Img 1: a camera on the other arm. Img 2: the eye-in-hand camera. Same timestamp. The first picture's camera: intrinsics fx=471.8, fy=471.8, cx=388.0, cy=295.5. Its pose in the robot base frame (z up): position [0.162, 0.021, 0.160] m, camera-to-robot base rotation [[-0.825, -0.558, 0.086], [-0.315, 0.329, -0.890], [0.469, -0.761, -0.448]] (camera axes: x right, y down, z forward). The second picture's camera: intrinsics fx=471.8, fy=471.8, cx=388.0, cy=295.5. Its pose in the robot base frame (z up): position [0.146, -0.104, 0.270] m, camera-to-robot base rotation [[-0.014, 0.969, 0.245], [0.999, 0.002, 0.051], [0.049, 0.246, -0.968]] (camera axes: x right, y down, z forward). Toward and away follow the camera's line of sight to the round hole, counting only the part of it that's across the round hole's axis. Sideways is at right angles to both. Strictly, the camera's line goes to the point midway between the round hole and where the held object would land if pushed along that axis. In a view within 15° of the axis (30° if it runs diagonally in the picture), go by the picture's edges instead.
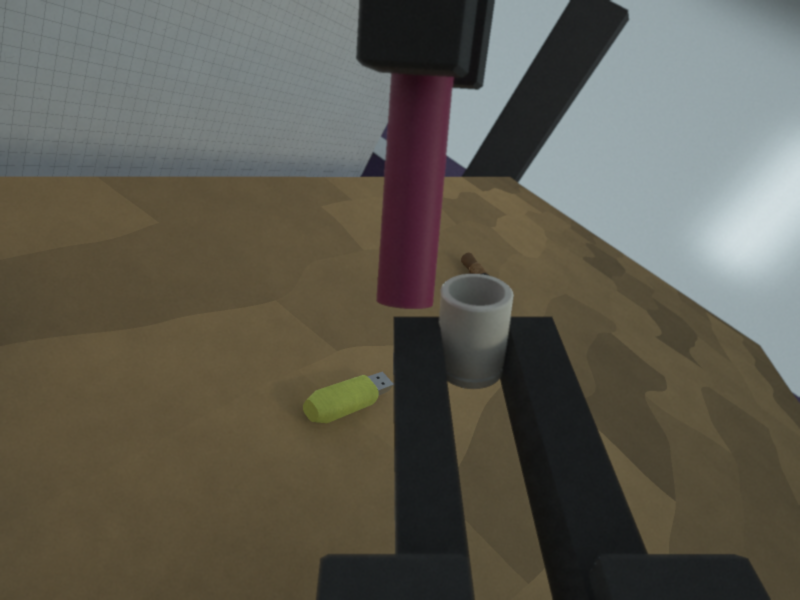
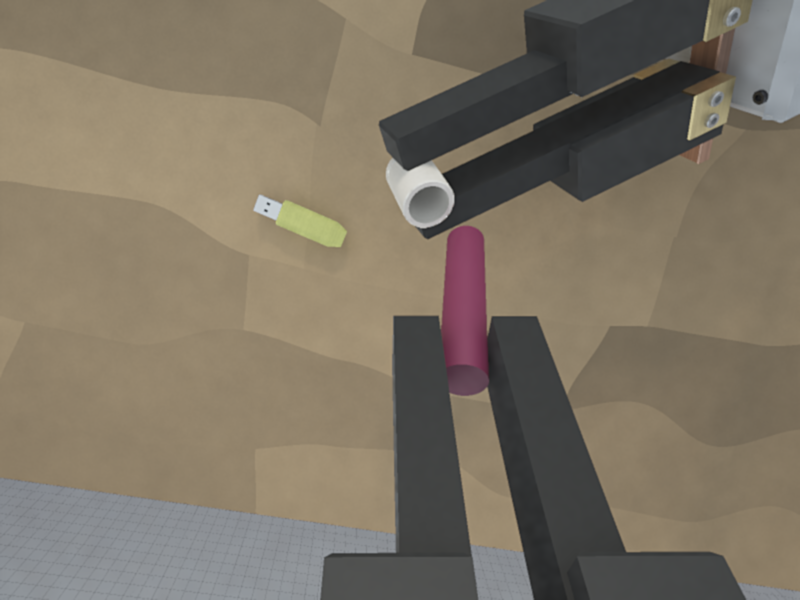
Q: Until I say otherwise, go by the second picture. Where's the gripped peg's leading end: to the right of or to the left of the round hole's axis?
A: Right
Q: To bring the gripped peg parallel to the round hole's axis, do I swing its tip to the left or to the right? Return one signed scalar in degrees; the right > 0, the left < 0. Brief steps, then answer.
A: Tip at (465, 240)
50 mm back along its center line: (463, 355)
If it were straight, that would be at (534, 350)
The difference has a component of 62.7 px to the left
At about 3.96 px/mm, that's 62.7 / 3.96 = 15.8 mm
Its tail end leans asin(15.8 / 50) = 18° that way, so its tip points to the right
Answer: -18
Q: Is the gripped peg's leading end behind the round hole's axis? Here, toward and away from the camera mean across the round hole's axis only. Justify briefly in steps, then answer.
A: The second picture: tip at (465, 240), round hole at (429, 205)
The first picture: tip at (404, 302), round hole at (476, 290)
Let g be the gap along the axis, d the offset away from the second picture's camera, and s the offset to the right in the second picture
s ≈ 4.0 mm
In the second picture it looks 16.3 mm out along the axis: 0.58 g + 0.81 d - 0.02 s = 16.3
In the first picture it looks -3.9 mm out along the axis: 0.86 g - 0.22 d - 0.46 s = -3.9
Solving: g = 2.3 mm, d = 18.5 mm
Answer: Yes
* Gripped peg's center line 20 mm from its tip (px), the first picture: (411, 208)
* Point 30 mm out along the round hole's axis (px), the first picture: (488, 161)
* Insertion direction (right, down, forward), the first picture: [0.02, 0.85, 0.53]
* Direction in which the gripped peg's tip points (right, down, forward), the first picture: [-0.07, 0.98, 0.20]
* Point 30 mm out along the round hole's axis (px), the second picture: (462, 262)
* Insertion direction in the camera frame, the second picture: [-0.23, -0.65, 0.73]
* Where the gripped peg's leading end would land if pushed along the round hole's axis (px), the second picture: (463, 237)
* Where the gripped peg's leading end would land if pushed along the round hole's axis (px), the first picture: (404, 311)
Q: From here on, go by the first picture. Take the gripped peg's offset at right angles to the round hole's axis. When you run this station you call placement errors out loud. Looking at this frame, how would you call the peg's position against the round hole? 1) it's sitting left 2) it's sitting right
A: 1
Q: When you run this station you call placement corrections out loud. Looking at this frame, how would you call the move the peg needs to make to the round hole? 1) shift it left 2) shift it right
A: 2
